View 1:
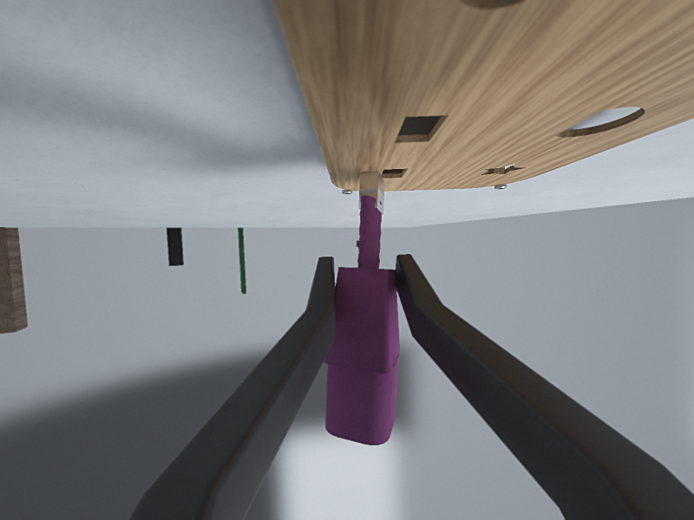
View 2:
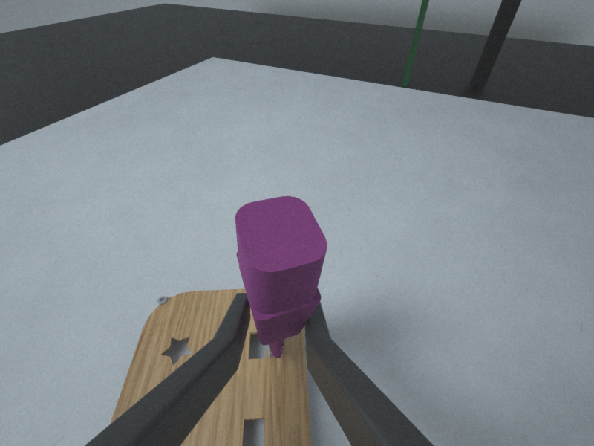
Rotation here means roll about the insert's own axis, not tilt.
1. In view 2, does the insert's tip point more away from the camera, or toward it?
away

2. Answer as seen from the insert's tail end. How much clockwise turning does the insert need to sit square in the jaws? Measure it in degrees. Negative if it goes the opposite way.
+20

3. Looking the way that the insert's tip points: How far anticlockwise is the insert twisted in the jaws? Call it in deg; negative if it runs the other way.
+20
